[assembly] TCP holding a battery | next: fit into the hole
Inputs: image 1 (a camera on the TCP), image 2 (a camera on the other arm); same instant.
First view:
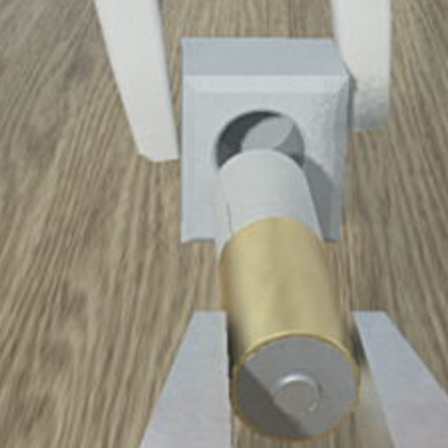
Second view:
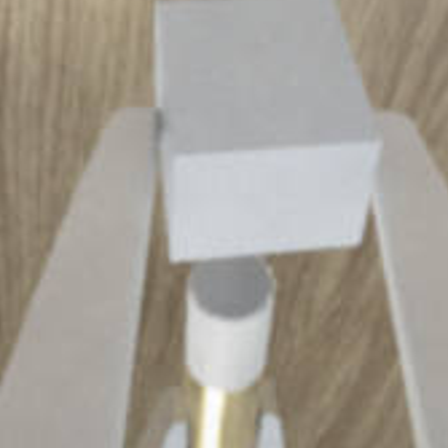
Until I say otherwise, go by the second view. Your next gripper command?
Shift the battery 1 mm right and 3 mm to the far side. Then guide it straight in.
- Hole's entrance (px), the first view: [260, 155]
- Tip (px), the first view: [259, 192]
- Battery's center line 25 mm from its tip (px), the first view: [274, 275]
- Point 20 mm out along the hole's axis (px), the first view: [270, 205]
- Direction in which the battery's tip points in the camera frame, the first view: [-0.03, -0.36, 0.93]
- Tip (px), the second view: [231, 282]
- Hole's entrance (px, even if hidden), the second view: [248, 189]
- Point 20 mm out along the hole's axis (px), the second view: [240, 266]
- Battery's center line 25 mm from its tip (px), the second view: [225, 360]
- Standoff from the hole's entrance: 21 mm
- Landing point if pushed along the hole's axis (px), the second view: [239, 202]
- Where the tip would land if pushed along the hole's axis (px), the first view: [250, 142]

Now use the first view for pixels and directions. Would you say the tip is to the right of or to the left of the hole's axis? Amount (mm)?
1 mm left

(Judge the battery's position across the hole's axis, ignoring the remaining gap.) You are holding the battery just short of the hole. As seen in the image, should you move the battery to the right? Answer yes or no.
Yes
